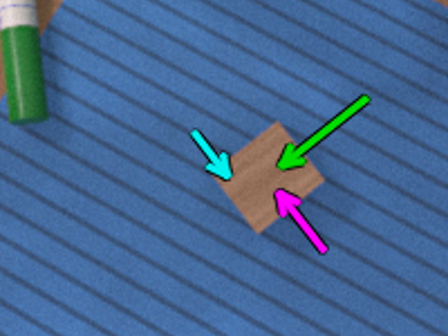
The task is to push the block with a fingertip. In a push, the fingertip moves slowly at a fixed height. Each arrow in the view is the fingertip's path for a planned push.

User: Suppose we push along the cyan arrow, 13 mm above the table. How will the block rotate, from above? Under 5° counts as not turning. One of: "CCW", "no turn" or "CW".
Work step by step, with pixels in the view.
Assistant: The push goes from (195, 133) to (227, 175).
In the view, it goes mostly down.
The center of mass is at (267, 178).
The push's line passes left of the center of mass.
Pushing down, left of the center of mass, turns it counterclockwise.
Answer: CCW
